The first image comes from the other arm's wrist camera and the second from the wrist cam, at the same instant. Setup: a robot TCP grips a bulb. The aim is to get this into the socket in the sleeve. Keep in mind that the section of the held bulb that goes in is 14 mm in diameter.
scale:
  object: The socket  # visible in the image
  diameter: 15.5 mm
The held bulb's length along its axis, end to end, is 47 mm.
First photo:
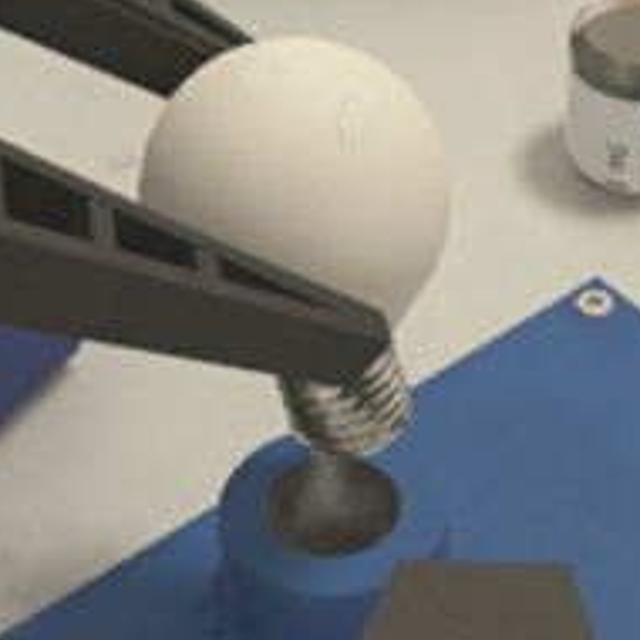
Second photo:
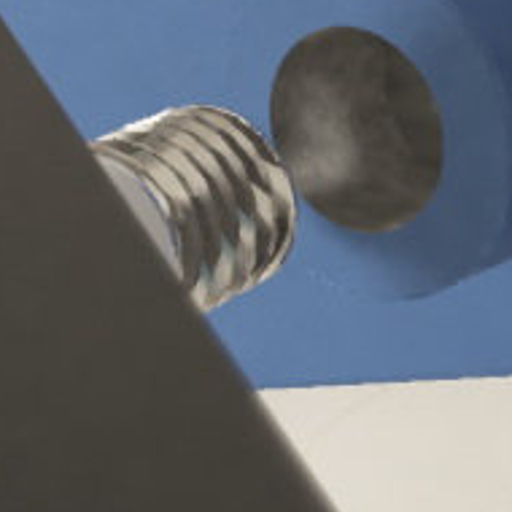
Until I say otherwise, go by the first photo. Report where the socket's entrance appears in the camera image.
(332, 505)

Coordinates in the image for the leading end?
(350, 417)

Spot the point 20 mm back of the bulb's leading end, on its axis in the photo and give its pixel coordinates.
(317, 285)

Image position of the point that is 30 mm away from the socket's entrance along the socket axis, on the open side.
(314, 307)

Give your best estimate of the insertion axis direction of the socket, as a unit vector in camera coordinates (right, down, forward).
[0.03, 0.65, 0.76]

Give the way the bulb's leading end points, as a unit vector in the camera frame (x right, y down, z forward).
[0.14, 0.62, 0.77]

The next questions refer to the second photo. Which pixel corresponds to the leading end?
(219, 192)

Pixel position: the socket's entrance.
(351, 130)

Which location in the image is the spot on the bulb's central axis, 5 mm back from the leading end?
(176, 213)

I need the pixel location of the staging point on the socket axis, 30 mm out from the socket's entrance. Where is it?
(41, 240)

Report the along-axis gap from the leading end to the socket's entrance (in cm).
1.00

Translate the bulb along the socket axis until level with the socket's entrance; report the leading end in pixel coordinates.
(311, 159)

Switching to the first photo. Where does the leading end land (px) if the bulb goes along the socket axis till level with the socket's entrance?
(355, 479)

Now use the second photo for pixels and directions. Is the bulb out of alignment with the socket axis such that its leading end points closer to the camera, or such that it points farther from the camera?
farther

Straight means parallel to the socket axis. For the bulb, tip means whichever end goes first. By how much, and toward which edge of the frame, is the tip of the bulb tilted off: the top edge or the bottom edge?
4° toward the top edge

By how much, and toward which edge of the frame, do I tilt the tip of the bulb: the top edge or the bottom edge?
4° toward the bottom edge

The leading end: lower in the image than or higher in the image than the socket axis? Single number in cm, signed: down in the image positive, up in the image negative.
0.10

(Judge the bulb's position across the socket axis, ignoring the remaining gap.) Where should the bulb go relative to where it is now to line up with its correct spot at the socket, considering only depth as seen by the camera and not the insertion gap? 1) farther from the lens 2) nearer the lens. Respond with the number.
2

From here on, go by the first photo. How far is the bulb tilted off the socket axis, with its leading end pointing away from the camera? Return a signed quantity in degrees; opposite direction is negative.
1
